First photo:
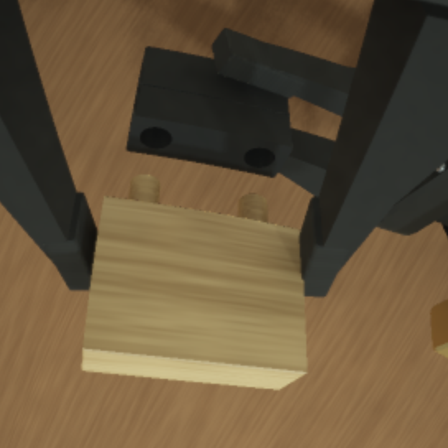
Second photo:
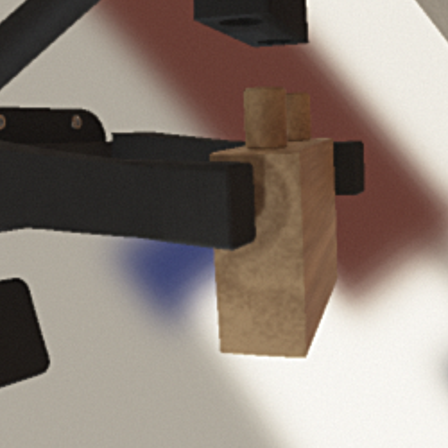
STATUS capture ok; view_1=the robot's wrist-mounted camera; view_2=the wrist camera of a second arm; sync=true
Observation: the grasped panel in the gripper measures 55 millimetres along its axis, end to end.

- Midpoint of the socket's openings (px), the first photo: (208, 147)
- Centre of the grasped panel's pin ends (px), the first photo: (200, 191)
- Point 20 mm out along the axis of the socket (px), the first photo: (206, 199)
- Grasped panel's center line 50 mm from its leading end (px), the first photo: (192, 352)
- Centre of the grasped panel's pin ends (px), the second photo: (280, 90)
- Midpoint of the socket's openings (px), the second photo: (260, 33)
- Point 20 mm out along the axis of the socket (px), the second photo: (263, 115)
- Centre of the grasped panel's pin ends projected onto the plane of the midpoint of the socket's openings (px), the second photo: (278, 32)
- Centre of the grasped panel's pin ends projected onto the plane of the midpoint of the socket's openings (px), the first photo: (202, 155)

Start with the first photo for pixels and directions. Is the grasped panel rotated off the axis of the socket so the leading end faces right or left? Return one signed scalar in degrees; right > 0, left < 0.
0.0

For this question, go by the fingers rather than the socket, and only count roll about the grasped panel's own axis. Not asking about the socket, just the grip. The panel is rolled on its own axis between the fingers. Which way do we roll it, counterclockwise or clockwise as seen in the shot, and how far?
Counterclockwise, 14.7°

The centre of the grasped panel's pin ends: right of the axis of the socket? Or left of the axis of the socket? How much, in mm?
Left, 1.9 mm

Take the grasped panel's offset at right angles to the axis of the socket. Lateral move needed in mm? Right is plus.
1.9 mm

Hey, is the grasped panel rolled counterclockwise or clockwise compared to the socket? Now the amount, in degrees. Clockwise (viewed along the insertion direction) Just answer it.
Clockwise, 0.2 degrees

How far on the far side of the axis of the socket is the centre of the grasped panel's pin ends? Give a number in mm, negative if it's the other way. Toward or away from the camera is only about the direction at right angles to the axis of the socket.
4.0

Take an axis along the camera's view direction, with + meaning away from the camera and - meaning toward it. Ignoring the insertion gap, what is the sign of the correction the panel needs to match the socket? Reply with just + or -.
-
